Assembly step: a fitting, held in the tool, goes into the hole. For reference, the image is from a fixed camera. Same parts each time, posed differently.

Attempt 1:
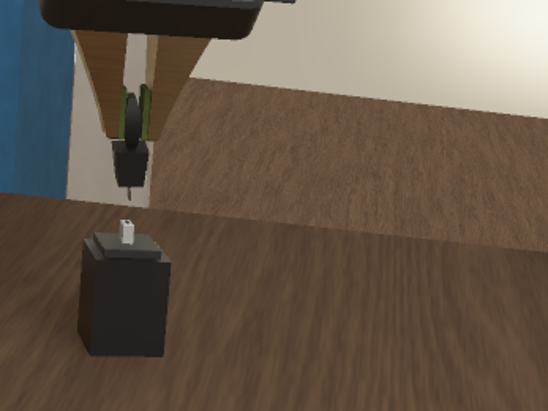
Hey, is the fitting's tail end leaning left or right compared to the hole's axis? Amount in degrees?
3° left
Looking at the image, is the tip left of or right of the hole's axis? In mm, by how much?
0 mm
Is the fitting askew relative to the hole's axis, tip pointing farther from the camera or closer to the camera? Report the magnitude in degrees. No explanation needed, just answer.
10° farther
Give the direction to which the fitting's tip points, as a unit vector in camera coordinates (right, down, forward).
[-0.10, 0.89, 0.44]

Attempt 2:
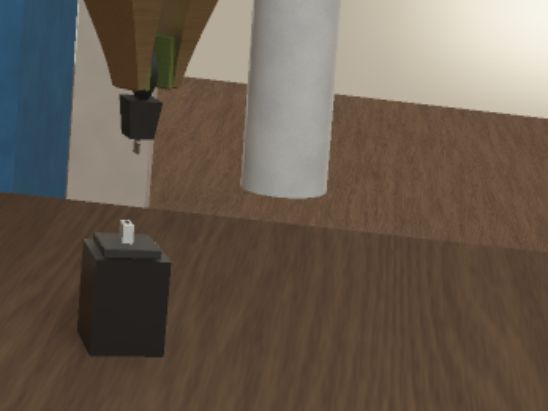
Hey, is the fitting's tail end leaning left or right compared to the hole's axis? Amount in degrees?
1° right
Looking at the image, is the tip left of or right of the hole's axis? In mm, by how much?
1 mm right
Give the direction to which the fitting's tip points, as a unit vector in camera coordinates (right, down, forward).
[-0.14, 0.95, 0.29]
